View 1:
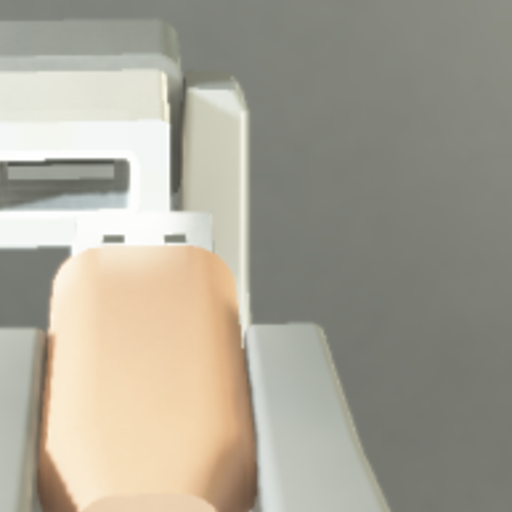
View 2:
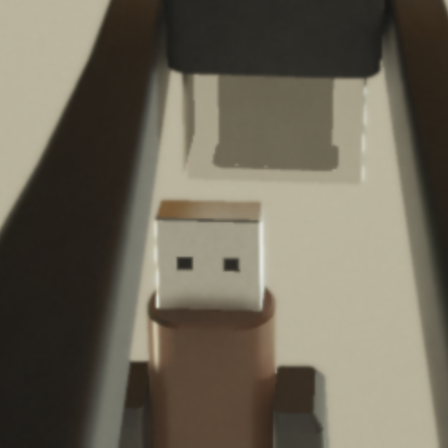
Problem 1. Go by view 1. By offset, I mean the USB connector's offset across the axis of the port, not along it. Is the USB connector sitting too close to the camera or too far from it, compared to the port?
Too far
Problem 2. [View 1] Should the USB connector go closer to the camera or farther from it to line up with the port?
Closer
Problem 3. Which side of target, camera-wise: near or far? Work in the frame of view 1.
Far.
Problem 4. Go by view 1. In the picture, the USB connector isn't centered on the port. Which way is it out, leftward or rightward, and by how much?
Rightward, 7.5 mm
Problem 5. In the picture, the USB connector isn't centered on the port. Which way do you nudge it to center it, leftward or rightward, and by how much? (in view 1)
Leftward, 7.5 mm
